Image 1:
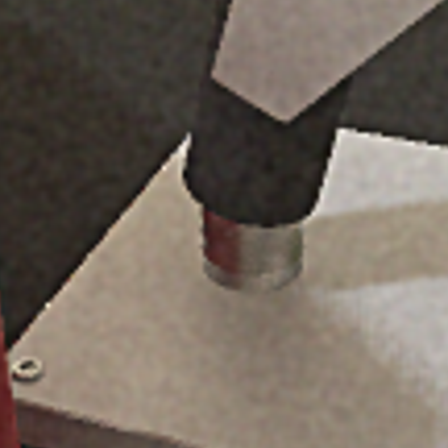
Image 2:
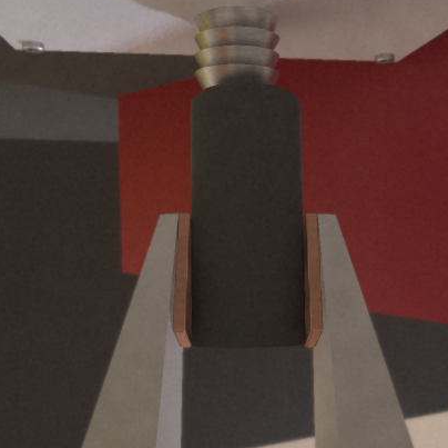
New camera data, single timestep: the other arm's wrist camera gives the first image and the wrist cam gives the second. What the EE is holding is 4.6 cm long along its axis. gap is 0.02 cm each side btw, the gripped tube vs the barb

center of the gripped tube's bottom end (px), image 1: (250, 185)
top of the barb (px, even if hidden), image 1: (253, 195)
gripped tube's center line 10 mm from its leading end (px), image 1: (263, 131)
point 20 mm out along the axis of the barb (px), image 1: (253, 78)
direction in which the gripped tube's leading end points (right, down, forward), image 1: [-0.20, 0.76, 0.61]
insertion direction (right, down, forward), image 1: [-0.01, 0.82, 0.58]
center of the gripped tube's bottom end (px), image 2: (245, 105)
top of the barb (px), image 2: (237, 90)
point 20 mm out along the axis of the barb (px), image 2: (237, 195)
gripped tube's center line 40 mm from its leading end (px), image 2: (248, 312)
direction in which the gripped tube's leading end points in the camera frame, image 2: [-0.01, -1.00, 0.09]
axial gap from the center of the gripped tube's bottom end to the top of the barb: 2.7 mm
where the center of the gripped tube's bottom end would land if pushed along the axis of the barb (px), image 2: (245, 90)
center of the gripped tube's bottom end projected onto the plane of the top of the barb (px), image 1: (250, 200)
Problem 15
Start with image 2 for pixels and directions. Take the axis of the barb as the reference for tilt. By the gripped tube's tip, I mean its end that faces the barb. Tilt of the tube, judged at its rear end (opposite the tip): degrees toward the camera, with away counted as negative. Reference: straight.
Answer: 12°
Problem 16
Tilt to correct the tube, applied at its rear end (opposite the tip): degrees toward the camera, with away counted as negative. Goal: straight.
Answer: -12°
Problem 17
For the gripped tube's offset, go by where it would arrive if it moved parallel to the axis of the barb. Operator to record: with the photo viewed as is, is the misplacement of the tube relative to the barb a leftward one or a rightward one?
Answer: Rightward
